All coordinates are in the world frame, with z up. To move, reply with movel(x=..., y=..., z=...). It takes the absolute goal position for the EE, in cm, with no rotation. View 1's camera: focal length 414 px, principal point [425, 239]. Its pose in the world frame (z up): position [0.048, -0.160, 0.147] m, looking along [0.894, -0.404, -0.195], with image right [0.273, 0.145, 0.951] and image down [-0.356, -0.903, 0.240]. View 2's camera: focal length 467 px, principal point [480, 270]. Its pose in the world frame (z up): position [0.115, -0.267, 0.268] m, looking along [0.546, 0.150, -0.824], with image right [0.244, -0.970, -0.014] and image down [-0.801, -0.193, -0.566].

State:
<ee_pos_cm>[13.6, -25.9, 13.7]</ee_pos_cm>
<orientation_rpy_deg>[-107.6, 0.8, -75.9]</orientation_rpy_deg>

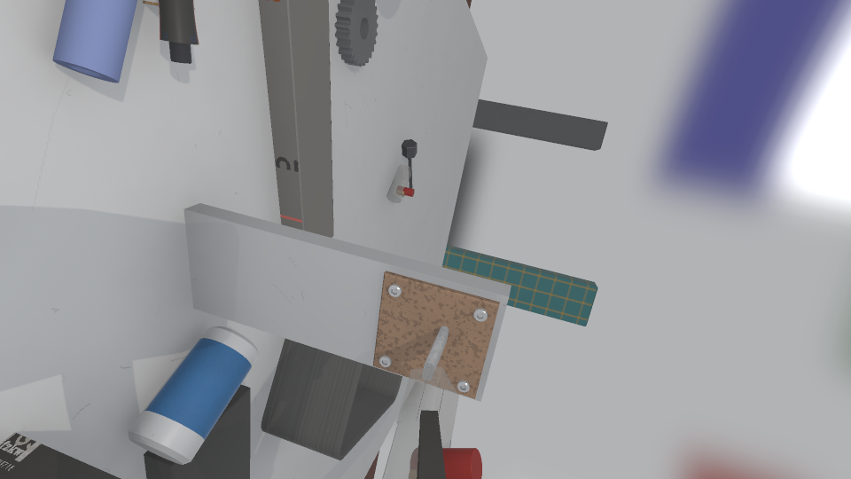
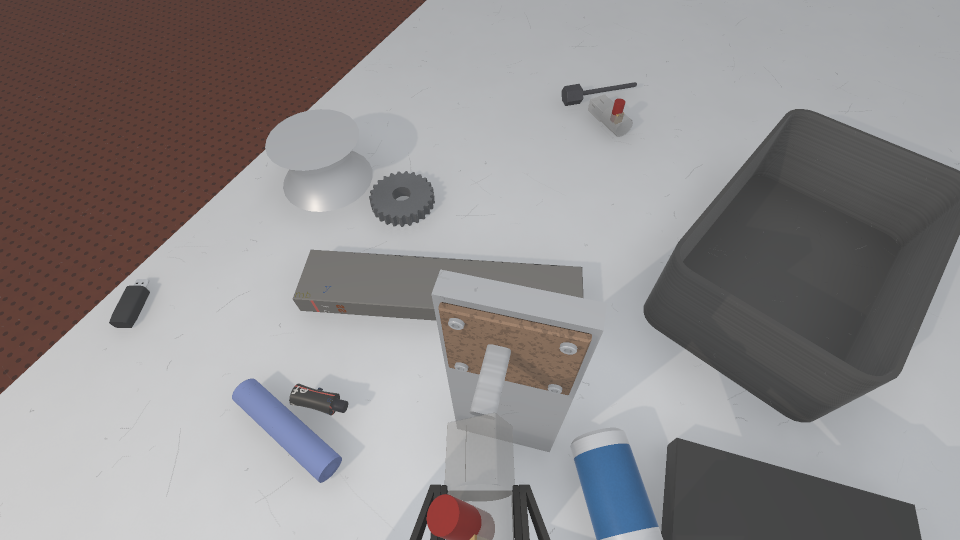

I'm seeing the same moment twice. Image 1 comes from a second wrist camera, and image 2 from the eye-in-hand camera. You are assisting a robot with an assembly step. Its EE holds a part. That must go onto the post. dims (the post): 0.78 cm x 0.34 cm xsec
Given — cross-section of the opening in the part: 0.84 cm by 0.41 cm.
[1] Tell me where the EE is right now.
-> [13.6, -25.9, 13.7]
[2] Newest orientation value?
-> [-107.6, 0.8, -75.9]
